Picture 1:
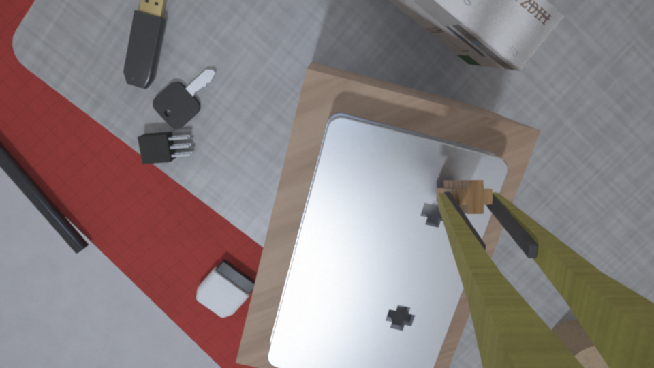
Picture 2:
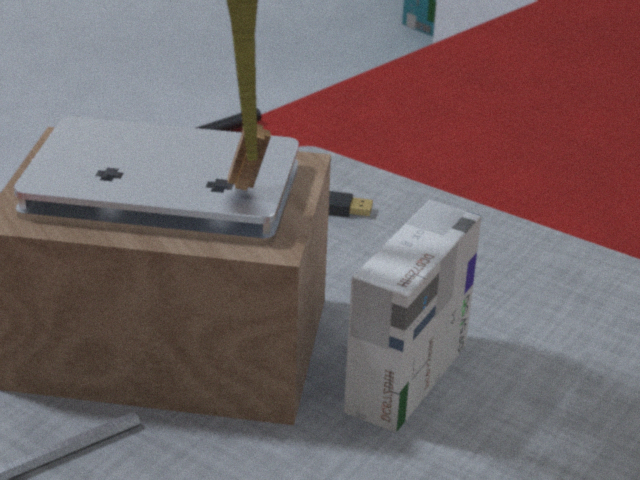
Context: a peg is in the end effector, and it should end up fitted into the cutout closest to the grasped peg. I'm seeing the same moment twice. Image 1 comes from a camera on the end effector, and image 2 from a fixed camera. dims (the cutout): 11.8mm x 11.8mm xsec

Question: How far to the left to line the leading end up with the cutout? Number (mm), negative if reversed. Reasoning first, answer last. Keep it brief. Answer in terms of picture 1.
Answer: Leading end at (450, 194), cutout at (436, 212)
Gap along the axis ≈ 3.7 mm
Pushed straight in, it lands at (448, 191)
Its miss has a component of 10.3 px to the right
Scale that way ≈ 2.49 px/mm
Offset = 10.3 / 2.49 = 4.1 mm
So: 4.1
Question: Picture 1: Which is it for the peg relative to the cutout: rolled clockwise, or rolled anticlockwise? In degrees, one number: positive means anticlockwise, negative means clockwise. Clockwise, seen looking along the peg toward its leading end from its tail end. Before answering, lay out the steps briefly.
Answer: Across its leading end, its midline runs from (450, 180) to (450, 209)
Matched to the cutout, that would run from (454, 180) to (447, 208)
So it's rolled about 15° anticlockwise
So: 15
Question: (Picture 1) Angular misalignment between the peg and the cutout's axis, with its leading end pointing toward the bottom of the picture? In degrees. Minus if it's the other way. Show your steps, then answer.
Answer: Leading end at (450, 194)
20 mm back along its center line: (468, 196)
If it were straight, that would be at (465, 211)
The difference has a component of 14.8 px toward the top of the picture
At about 2.72 px/mm, that's 14.8 / 2.72 = 5.4 mm
Its tail end leans asin(5.4 / 20) = 16° that way, so its leading end points toward the bottom of the picture
So: 16
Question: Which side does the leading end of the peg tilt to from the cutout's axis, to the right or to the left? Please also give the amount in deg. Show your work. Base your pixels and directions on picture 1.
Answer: Leading end at (450, 194)
20 mm back along its center line: (468, 196)
If it were straight, that would be at (465, 211)
The difference has a component of 3.0 px to the right
At about 2.85 px/mm, that's 3.0 / 2.85 = 1.1 mm
Its tail end leans asin(1.1 / 20) = 3° that way, so its leading end points to the left
So: left, 3°
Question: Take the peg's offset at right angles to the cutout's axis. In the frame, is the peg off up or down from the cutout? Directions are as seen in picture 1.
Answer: up
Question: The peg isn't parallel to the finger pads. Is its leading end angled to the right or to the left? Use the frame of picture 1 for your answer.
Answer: left
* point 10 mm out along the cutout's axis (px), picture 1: (442, 221)
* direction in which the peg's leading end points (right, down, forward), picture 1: [-0.06, -0.01, 1.00]
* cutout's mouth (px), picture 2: (219, 185)
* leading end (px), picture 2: (240, 182)
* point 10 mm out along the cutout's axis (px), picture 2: (219, 165)
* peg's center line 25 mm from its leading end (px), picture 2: (256, 134)
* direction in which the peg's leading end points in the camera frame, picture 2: [-0.31, 0.79, 0.53]
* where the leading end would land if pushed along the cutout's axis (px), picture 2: (240, 189)
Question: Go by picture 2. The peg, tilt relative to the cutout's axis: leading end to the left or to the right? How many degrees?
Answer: left, 16°
